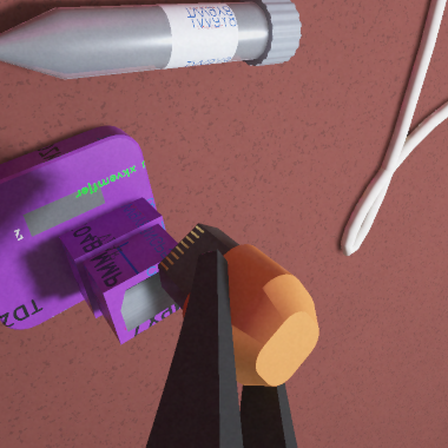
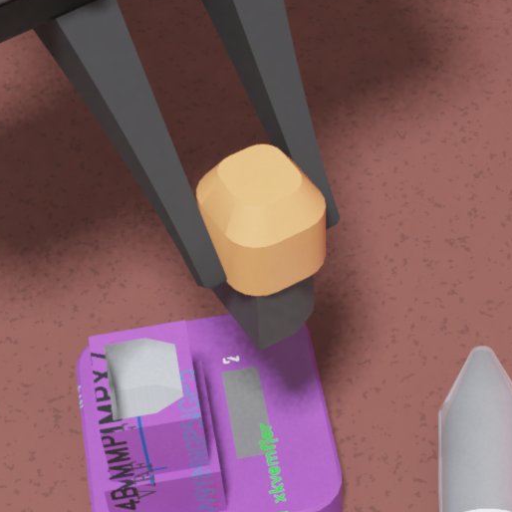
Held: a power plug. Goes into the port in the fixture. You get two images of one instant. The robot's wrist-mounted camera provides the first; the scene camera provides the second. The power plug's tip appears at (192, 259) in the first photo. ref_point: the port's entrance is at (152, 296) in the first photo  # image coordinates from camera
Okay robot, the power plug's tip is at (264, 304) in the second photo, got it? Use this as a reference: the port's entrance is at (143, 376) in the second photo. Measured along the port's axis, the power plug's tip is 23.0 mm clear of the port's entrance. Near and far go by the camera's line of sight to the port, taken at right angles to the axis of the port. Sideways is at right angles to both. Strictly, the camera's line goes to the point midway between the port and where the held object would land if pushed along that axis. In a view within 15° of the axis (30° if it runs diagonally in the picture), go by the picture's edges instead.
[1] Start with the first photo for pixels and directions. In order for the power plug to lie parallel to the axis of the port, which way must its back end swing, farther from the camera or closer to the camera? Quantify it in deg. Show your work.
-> If it were straight, the power plug would be seen about 45° from end-on
It's seen about 43° from end-on
Its back end leans 45 - 43 = 2° closer to the camera, so its tip points farther from the camera
Answer: farther, 2°

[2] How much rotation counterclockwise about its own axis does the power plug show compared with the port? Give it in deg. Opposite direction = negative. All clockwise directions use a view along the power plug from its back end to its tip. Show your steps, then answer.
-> Across its tip, its midline runs from (164, 289) to (219, 230)
Matched to the port, that would run from (158, 278) to (224, 240)
So it's rolled about 22° counterclockwise
Answer: +22

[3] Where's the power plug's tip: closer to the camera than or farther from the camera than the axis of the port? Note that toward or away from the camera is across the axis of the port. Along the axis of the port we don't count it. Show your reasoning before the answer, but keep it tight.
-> The first photo: tip at (192, 259), port at (152, 296)
The second photo: tip at (264, 304), port at (143, 376)
Let g be the gap along the axis, d the offset away from the first photo's camera, and s the offset to the right in the first photo
s ≈ 14.0 mm
In the first photo it looks -0.5 mm out along the axis: 0.71 g + 0.7 d - 0.04 s = -0.5
In the second photo it looks 25.9 mm across the axis (right is positive): -0.96 d + 0.28 s = 25.9
Solving: g = 22.7 mm, d = -22.9 mm
Answer: closer
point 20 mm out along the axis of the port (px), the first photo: (185, 338)
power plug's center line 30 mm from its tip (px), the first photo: (269, 330)
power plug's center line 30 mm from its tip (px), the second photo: (260, 197)
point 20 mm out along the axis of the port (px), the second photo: (130, 314)
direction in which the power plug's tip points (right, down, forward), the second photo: [0.05, 0.64, 0.76]
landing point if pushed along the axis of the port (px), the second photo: (273, 375)
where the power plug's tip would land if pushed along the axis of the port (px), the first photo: (151, 217)
